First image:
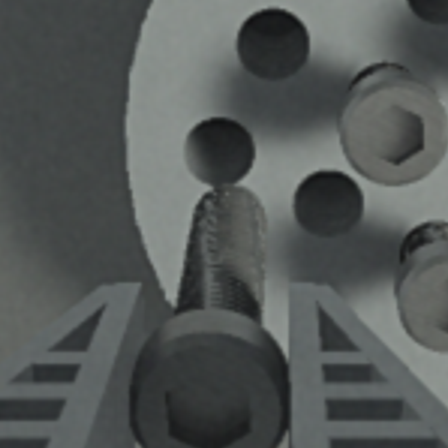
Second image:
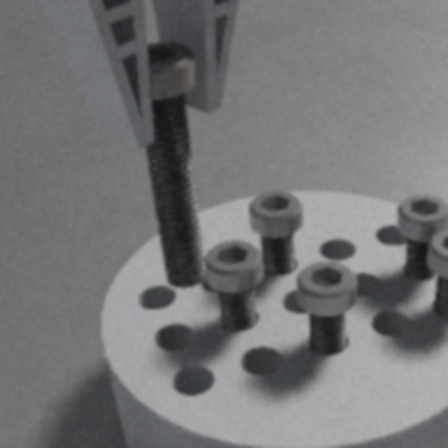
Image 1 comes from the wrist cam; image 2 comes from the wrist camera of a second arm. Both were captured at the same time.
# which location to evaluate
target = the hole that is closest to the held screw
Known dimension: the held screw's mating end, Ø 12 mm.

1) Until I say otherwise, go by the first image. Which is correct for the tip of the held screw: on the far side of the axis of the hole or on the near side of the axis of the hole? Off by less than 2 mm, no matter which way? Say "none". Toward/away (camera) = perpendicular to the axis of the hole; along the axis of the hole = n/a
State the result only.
none

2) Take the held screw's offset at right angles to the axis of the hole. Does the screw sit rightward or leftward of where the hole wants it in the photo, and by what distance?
Rightward, 3.3 mm

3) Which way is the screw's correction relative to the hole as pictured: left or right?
Left
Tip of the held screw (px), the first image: (229,217)
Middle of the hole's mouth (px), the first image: (219,152)
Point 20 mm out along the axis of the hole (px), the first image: (214,183)
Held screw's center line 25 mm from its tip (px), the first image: (223,272)
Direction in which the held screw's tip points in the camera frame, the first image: [0.00, -0.26, 0.96]
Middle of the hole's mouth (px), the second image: (193,380)
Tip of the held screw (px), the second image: (186,277)
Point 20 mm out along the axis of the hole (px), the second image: (185,332)
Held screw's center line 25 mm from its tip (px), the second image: (176,204)
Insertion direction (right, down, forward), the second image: [0.04, 0.71, 0.71]
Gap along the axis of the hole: 38.9 mm
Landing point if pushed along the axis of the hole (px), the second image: (201,375)
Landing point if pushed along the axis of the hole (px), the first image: (236,152)
